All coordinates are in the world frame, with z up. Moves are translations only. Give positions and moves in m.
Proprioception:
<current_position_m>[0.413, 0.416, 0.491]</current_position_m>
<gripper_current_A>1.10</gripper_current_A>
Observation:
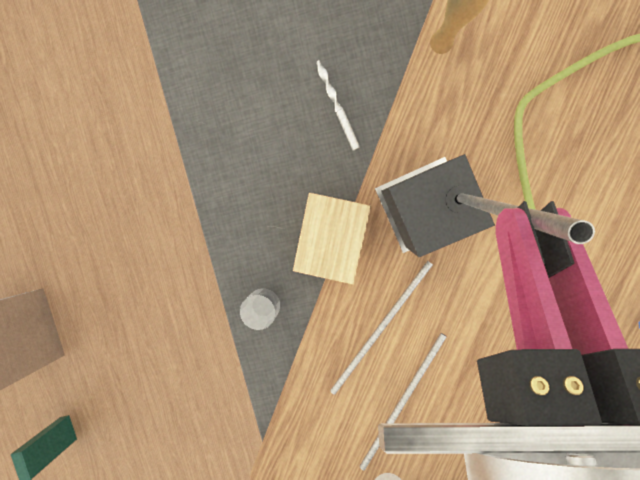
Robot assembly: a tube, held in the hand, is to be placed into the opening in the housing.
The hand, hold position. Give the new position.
[0.413, 0.416, 0.491]
